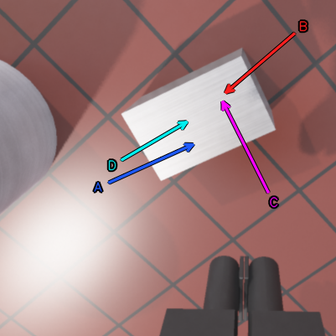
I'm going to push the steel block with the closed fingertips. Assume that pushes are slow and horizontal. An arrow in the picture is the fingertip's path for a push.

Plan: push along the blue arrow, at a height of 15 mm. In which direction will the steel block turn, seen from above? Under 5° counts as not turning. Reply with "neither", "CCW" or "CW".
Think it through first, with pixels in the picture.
The push goes from (109, 182) to (192, 144).
In the picture, it goes mostly right.
The center of mass is at (202, 112).
The push's line passes below the center of mass.
Pushing right, below the center of mass, turns it counterclockwise.
Answer: CCW
